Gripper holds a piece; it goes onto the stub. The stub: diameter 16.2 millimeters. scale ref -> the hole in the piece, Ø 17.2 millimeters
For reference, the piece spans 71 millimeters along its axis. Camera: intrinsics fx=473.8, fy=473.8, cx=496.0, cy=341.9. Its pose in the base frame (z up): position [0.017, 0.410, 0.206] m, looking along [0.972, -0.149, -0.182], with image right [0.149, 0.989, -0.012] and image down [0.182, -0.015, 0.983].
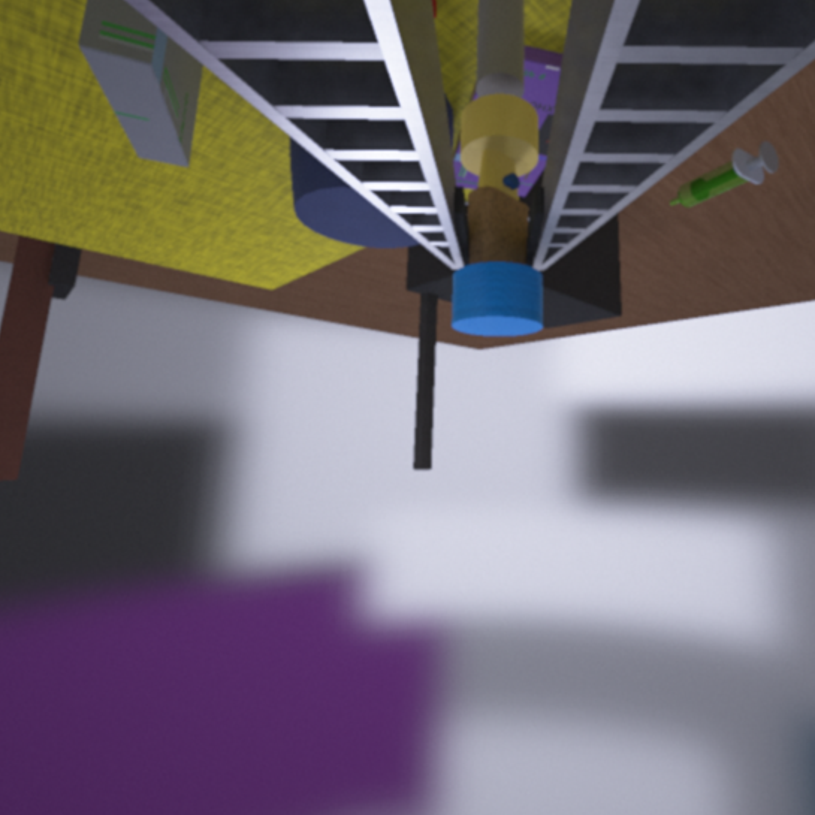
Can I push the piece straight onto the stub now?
Yes. It's lined up and straight, so slide it straight on.
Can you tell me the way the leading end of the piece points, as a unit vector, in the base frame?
[0.00, 0.00, -1.00]
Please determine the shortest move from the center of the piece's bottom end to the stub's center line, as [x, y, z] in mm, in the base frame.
[0.0, 0.0, 0.0]
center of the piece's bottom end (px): [499, 119]
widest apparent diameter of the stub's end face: 48 px
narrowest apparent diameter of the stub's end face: 34 px
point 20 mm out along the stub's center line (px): [499, 144]
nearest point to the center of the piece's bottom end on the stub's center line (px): [499, 119]
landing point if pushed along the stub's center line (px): [500, 90]
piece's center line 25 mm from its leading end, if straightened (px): [498, 189]
